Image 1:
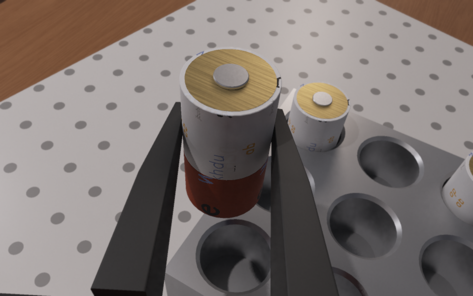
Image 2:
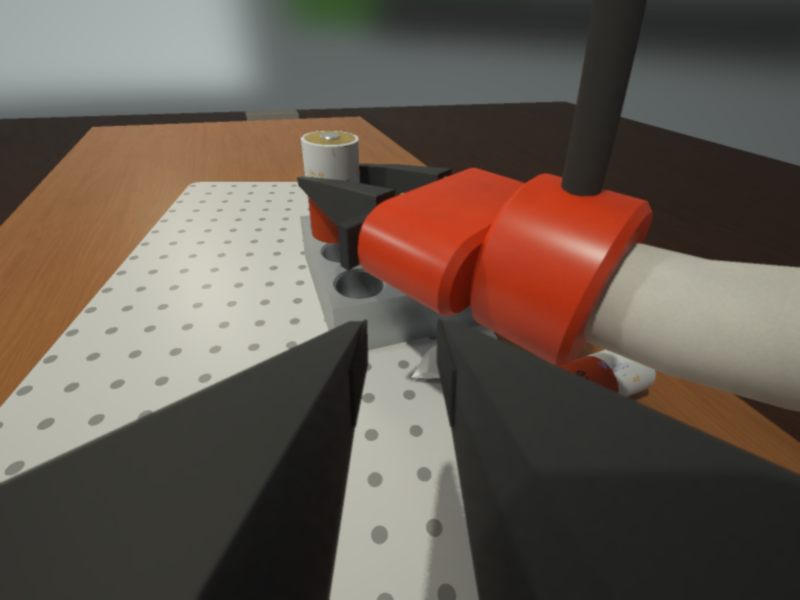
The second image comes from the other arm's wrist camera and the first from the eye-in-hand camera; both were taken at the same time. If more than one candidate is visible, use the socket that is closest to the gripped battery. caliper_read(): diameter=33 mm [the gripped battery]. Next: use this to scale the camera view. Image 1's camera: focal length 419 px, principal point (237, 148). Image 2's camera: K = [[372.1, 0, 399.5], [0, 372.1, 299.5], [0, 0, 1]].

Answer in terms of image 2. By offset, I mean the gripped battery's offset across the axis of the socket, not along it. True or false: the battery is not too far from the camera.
False
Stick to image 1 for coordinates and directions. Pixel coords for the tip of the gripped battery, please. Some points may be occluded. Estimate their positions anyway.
(224, 185)
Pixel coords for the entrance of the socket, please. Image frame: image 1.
(236, 254)
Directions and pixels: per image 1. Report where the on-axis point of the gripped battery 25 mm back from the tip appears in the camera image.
(226, 148)
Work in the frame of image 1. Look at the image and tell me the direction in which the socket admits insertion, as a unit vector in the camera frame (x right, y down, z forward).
[-0.06, 0.63, 0.77]
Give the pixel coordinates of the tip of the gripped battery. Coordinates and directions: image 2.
(336, 232)
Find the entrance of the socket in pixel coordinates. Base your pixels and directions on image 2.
(359, 282)
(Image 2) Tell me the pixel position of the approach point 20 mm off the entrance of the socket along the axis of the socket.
(359, 259)
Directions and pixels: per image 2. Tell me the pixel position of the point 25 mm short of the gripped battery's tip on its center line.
(334, 197)
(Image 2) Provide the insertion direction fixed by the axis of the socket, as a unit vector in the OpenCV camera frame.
[-0.04, 0.79, 0.61]
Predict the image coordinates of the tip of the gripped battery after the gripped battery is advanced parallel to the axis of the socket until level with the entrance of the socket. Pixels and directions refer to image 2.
(339, 279)
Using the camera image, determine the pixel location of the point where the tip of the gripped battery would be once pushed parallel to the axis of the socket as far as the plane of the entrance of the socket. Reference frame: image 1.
(221, 228)
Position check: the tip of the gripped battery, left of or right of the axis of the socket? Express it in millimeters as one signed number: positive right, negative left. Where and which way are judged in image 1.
-8.6
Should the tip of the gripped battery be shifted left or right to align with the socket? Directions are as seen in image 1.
right
